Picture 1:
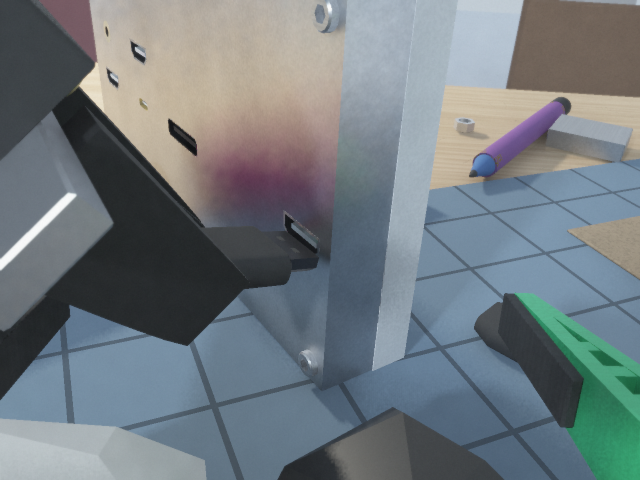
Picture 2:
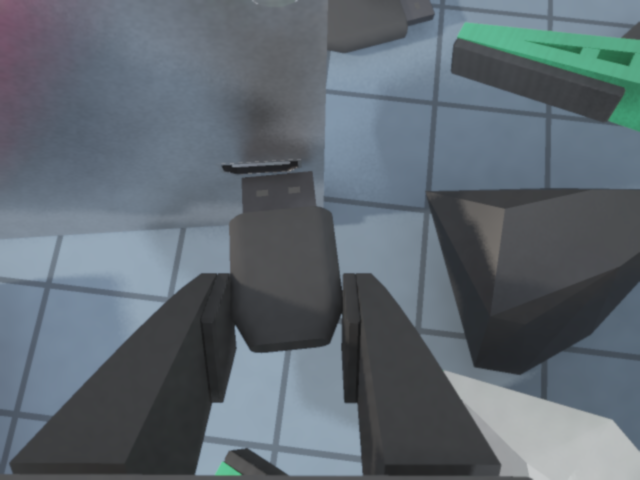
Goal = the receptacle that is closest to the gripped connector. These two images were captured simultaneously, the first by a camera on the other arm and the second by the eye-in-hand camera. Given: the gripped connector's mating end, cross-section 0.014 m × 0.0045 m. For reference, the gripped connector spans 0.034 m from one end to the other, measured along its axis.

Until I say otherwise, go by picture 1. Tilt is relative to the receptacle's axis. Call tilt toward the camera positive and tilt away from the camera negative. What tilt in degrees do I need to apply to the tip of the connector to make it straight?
+10°
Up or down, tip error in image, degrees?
Down 10°
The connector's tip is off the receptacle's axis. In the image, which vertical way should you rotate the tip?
Up
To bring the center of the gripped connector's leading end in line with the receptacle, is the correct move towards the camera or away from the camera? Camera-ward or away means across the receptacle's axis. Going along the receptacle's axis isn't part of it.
Away
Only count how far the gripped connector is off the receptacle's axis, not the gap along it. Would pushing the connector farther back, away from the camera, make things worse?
No
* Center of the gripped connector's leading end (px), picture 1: [300, 252]
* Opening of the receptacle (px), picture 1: [300, 236]
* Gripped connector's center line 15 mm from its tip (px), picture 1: [245, 255]
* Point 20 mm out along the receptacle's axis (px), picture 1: [223, 257]
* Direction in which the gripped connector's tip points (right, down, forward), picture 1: [0.78, -0.04, 0.63]
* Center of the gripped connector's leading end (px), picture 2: [278, 179]
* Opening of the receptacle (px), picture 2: [260, 168]
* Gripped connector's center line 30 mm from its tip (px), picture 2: [288, 323]
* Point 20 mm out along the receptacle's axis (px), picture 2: [264, 267]
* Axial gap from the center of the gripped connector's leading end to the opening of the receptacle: 1.9 mm
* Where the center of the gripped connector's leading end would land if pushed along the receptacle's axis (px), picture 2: [277, 171]
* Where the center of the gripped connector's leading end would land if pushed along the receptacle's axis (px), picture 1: [307, 250]
